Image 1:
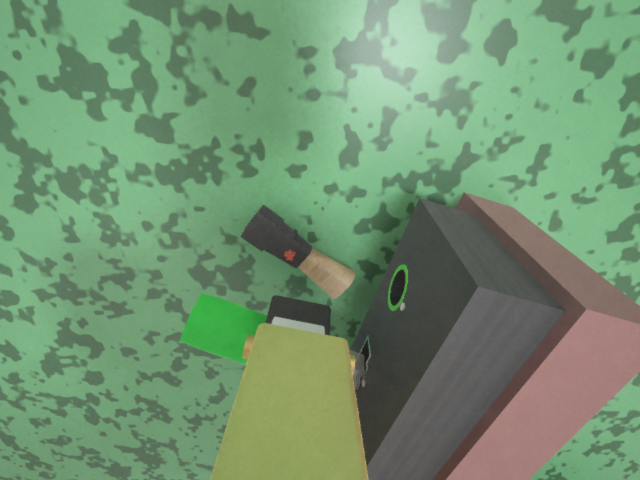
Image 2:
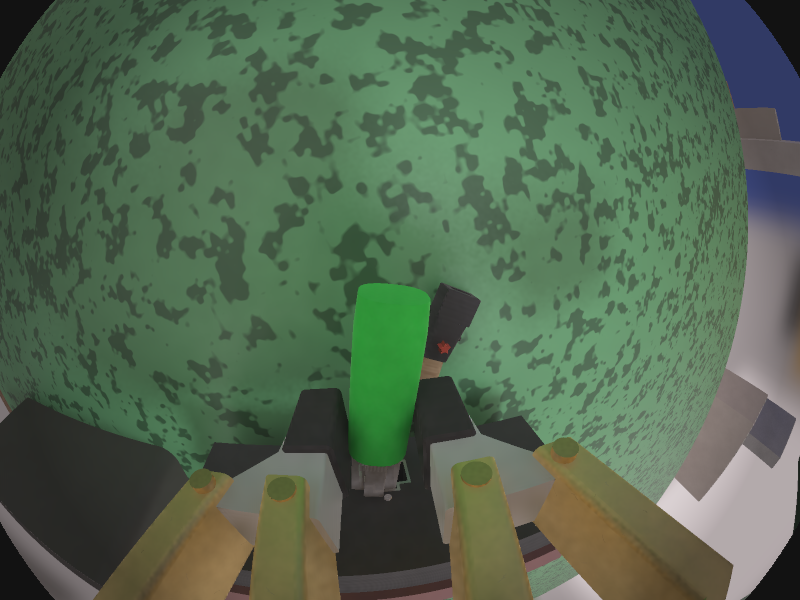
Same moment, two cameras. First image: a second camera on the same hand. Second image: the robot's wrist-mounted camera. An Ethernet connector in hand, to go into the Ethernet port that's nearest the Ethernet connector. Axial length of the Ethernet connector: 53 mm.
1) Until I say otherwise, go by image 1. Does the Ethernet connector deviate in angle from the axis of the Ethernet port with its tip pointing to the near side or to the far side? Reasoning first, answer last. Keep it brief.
If it were straight, the Ethernet connector would be seen about 73° from end-on
It's seen about 68° from end-on
Its tail end leans 73 - 68 = 5° to the near side, so its tip points to the far side
So: Far side
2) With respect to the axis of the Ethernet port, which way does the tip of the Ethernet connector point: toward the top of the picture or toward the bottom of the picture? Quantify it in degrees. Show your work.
Tip at (356,374)
50 mm back along its center line: (202,320)
If it were straight, that would be at (197,336)
The difference has a component of 16.8 px toward the top of the picture
At about 3.59 px/mm, that's 16.8 / 3.59 = 4.7 mm
Its tail end leans asin(4.7 / 50) = 5° that way, so its tip points toward the bottom of the picture
So: Down, 5 degrees
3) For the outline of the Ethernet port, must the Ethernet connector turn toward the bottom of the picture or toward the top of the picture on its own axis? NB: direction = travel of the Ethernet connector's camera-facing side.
Up
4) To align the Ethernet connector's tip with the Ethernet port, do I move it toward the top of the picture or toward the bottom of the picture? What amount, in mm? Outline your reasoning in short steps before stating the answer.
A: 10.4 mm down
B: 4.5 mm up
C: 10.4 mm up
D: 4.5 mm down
Tip at (356,374), Ethernet port at (361,360)
Gap along the axis ≈ 0.9 mm
Pushed straight in, it lands at (359,375)
Its miss has a component of 15.2 px toward the bottom of the picture
Scale that way ≈ 3.35 px/mm
Offset = 15.2 / 3.35 = 4.5 mm
So: B
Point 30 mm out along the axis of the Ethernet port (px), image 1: (270,337)
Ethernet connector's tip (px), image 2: (372,481)
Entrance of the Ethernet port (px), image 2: (383,473)
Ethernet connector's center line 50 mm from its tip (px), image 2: (392,309)
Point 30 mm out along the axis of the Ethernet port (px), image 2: (378,391)
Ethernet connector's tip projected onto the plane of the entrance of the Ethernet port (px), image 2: (373,483)
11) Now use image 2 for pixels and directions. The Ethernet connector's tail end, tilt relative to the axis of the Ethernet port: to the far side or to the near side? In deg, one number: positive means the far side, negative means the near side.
0
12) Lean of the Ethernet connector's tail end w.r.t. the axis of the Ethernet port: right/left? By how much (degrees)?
Right, 7 degrees
